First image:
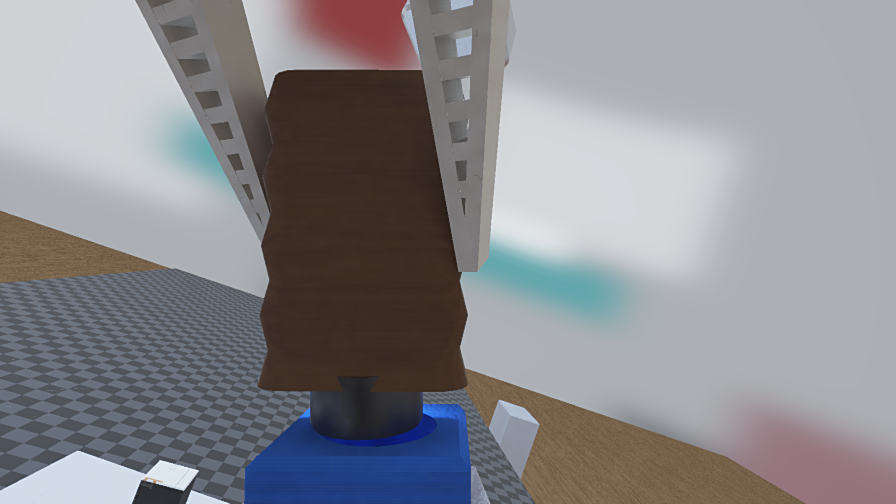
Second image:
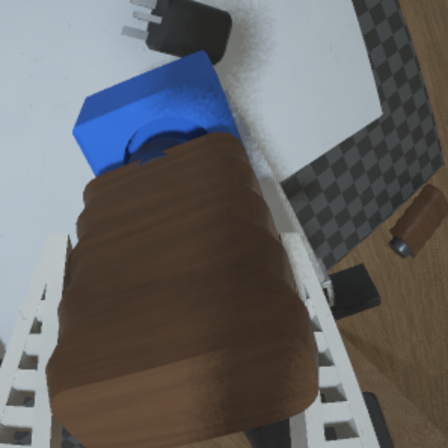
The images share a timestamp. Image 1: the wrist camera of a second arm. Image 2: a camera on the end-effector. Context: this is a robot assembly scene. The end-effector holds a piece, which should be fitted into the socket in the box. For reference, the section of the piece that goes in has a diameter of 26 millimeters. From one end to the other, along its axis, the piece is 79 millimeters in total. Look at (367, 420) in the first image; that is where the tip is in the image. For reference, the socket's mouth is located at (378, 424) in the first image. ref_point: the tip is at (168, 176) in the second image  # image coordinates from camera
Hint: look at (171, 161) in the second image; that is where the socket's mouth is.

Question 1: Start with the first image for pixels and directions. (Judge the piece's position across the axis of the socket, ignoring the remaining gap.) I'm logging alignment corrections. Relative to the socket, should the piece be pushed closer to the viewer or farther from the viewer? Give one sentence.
It should be pushed farther from the viewer.

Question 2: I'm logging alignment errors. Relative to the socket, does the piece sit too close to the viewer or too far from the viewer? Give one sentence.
It sits too close to the viewer.

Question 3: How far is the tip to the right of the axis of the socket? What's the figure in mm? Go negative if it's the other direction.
-2.7

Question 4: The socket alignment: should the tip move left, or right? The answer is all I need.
right
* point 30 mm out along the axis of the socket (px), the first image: (380, 299)
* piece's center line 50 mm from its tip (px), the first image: (370, 208)
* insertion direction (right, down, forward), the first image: [0.00, 1.00, -0.06]
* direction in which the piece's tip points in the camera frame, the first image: [0.00, 1.00, -0.05]
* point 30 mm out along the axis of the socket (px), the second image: (175, 217)
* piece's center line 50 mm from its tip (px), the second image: (177, 291)
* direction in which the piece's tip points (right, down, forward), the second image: [-0.01, -0.56, 0.83]
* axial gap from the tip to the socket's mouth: 1.9 mm
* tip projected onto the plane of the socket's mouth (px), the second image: (168, 173)
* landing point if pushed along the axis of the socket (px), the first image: (367, 429)

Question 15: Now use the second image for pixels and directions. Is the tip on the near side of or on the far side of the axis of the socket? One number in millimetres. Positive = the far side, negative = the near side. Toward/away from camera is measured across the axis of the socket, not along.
+3.7

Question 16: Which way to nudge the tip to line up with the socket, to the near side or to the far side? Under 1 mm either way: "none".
near side
